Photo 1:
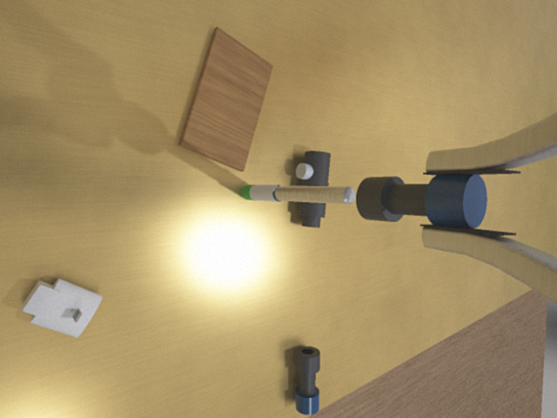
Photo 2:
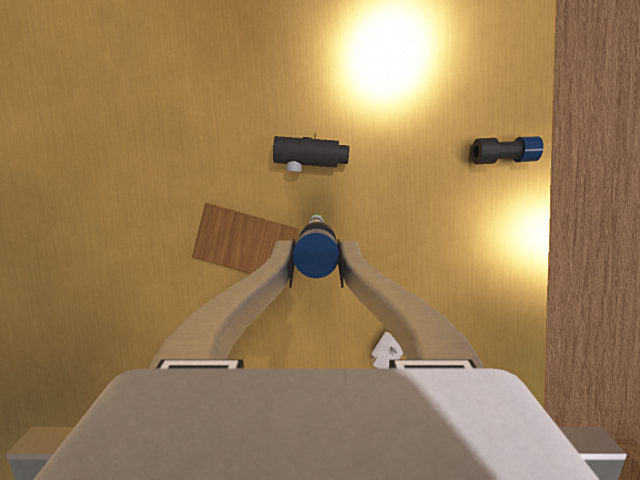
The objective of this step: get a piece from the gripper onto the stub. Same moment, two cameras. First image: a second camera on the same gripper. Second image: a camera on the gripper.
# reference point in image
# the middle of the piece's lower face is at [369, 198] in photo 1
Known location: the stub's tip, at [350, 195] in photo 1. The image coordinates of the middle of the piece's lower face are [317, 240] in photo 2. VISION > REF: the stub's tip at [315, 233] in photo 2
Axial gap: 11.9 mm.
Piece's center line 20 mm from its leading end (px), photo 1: [411, 199]
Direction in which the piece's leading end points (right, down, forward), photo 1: [-0.61, -0.05, 0.79]
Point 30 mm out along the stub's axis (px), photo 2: [314, 241]
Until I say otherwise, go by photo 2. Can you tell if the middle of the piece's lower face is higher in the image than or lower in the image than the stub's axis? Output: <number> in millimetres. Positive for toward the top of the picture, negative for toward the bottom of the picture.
-2
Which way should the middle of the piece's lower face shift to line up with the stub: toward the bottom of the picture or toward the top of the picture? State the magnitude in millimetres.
2 mm up
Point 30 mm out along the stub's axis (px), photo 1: [409, 197]
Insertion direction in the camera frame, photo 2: [0.01, -0.14, 0.99]
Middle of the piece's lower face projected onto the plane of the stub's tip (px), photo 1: [348, 197]
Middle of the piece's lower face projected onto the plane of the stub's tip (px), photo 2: [317, 237]
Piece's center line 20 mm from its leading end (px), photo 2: [316, 246]
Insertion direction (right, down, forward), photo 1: [-0.61, -0.05, 0.79]
